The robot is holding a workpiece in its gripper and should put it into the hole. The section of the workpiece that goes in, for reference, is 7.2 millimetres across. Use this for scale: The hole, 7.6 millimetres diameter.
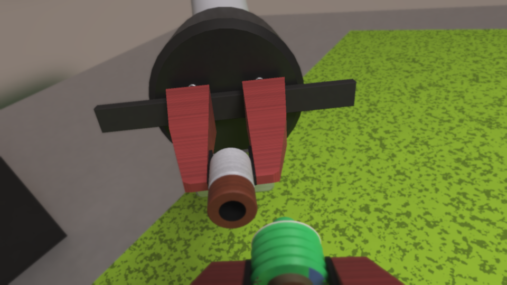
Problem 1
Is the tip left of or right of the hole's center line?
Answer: Right
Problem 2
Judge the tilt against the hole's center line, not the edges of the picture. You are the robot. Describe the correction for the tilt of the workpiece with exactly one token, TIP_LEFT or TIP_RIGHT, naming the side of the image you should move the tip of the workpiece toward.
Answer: TIP_LEFT
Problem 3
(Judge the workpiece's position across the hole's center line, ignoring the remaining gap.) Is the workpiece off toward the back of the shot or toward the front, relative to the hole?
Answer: Toward the back
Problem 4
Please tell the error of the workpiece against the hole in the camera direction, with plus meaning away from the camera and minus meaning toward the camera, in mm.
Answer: +3.9 mm
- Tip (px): (284, 226)
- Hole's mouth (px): (232, 211)
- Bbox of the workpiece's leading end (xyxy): [270, 216, 297, 235]
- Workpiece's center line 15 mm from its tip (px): (288, 275)
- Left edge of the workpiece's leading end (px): (270, 227)
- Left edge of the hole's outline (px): (218, 213)
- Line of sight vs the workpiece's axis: 46 deg
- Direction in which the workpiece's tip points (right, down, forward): [0.02, -0.51, 0.86]
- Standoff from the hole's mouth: 4.4 mm
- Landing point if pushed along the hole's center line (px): (281, 214)
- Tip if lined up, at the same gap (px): (232, 222)
